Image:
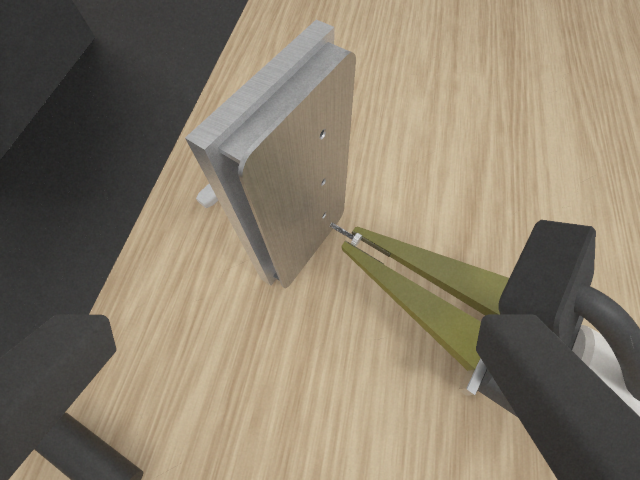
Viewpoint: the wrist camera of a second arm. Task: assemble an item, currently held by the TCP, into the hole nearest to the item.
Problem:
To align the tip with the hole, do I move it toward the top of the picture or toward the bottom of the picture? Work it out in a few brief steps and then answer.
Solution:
Tip at (331, 224), hole at (324, 214)
Gap along the axis ≈ 8.0 mm
Pushed straight in, it lands at (322, 219)
Its miss has a component of 4.8 px toward the bottom of the picture
Scale that way ≈ 1.33 px/mm
Offset = 4.8 / 1.33 = 3.6 mm
Answer: Up
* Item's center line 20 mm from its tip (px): (353, 238)
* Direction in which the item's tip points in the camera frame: [-0.82, -0.51, 0.27]
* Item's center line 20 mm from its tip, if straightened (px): (353, 238)
